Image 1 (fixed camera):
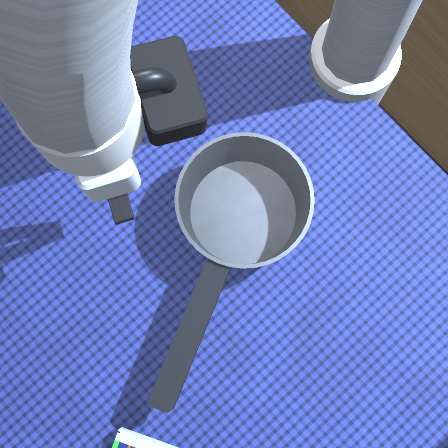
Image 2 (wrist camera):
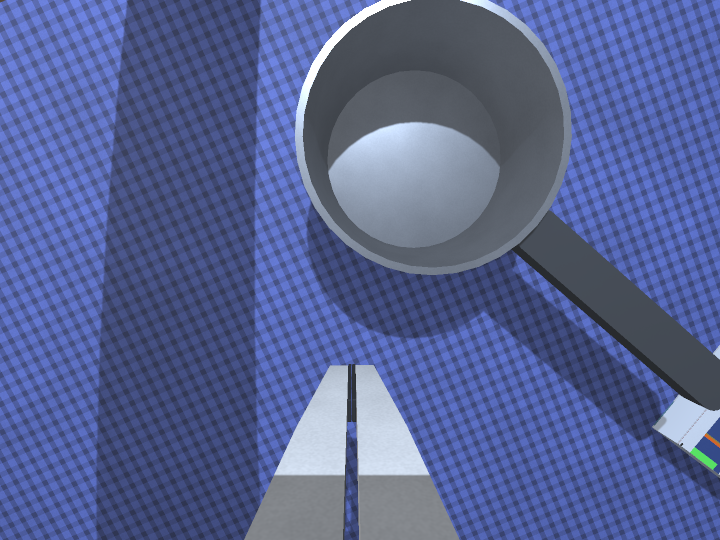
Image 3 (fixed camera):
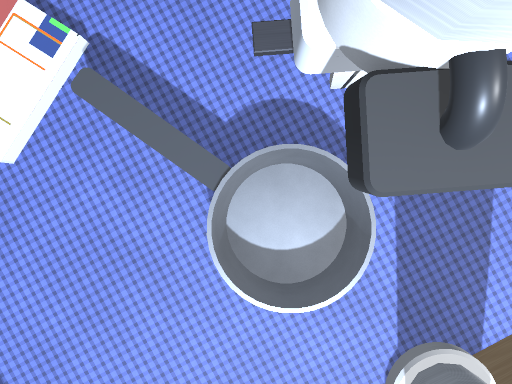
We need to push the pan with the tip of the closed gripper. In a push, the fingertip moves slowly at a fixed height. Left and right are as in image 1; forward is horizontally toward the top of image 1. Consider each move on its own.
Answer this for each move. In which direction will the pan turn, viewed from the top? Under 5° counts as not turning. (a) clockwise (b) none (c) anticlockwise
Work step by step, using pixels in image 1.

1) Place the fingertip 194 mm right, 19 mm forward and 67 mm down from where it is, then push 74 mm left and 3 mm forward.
Center of mass: [239, 217]
Path: [342, 180] to [263, 177]
Looking along the push, its line passes 38 mm right of the center of mass.
Pushing on the right turns it counterclockwise.
Answer: c

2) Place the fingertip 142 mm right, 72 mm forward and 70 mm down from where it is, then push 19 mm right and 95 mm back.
Center of mass: [239, 217]
Path: [286, 127] to [309, 224]
Looking along the push, its line passes 62 mm left of the center of mass.
Pushing on the left turns it clockwise.
Answer: a
